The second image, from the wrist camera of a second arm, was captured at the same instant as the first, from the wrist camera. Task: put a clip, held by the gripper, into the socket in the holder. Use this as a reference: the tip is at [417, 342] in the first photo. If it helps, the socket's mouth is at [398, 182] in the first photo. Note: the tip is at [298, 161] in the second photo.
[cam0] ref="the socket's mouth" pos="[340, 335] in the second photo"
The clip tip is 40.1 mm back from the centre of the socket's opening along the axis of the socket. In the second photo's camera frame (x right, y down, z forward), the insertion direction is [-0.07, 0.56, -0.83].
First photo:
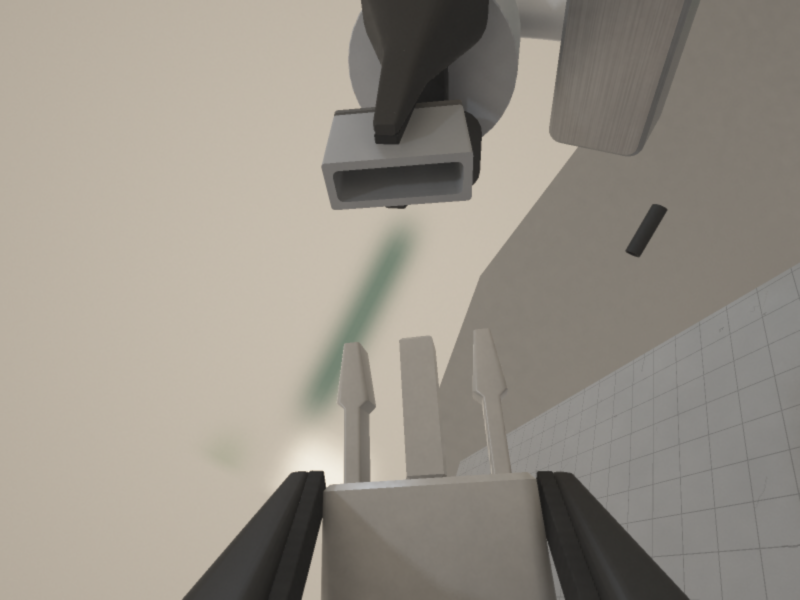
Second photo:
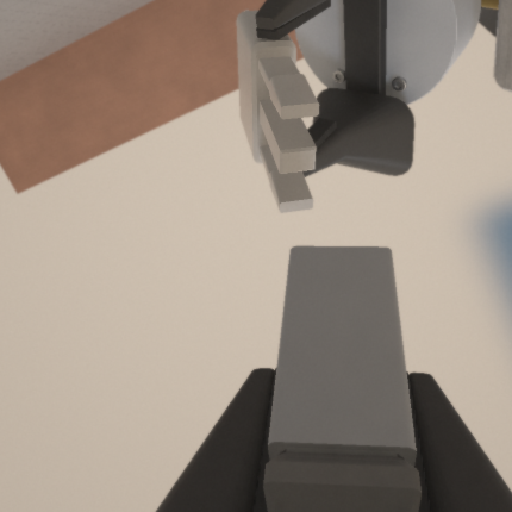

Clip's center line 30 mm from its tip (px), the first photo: [431, 527]
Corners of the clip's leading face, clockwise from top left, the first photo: [343, 343], [490, 327], [489, 341], [354, 355]
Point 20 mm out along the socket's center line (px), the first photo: [397, 237]
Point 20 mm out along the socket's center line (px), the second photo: [340, 240]
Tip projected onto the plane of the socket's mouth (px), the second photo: [279, 319]
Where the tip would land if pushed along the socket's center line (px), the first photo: [414, 212]
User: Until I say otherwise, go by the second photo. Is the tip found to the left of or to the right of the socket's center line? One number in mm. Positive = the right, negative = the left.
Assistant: -8.7
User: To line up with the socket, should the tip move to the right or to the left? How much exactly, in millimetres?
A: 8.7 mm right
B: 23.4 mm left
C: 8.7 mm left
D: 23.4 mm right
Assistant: A
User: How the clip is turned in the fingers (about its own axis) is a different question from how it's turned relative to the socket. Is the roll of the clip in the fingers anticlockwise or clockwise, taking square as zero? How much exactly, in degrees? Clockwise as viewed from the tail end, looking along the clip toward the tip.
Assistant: Anticlockwise, 6 degrees
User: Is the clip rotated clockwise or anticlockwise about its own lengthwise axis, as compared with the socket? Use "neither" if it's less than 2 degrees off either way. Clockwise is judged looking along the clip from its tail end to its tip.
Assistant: Anticlockwise
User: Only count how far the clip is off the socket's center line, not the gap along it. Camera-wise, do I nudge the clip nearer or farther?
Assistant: farther
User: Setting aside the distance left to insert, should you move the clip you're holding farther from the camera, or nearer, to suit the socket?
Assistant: Farther
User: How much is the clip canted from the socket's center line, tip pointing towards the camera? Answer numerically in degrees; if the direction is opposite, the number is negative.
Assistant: 0
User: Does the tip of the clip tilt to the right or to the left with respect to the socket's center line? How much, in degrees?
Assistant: Right, 18 degrees
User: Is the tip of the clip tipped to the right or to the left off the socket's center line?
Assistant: Right
